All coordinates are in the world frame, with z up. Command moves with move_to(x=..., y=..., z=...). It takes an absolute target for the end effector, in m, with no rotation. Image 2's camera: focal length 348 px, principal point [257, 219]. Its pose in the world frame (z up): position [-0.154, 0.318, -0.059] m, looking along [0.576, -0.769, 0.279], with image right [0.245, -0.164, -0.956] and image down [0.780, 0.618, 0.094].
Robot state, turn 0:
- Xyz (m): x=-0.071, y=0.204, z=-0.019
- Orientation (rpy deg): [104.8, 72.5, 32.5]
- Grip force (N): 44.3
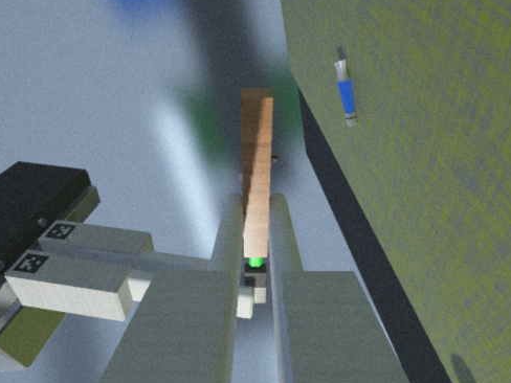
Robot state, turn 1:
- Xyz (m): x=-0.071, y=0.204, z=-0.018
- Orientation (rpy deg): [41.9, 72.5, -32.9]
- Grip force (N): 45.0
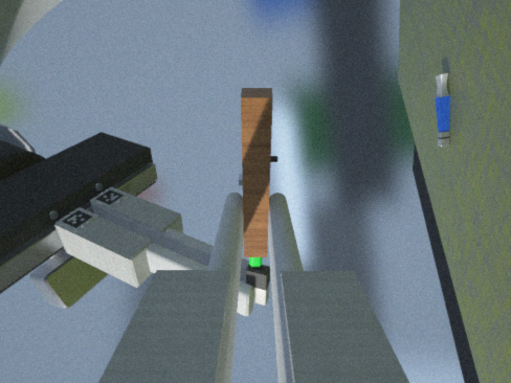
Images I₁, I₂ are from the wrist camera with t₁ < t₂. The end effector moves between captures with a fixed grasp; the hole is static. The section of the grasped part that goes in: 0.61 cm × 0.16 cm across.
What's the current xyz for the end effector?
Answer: x=-0.071, y=0.204, z=-0.018
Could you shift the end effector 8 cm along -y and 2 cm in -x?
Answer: move_to(x=-0.091, y=0.124, z=-0.018)
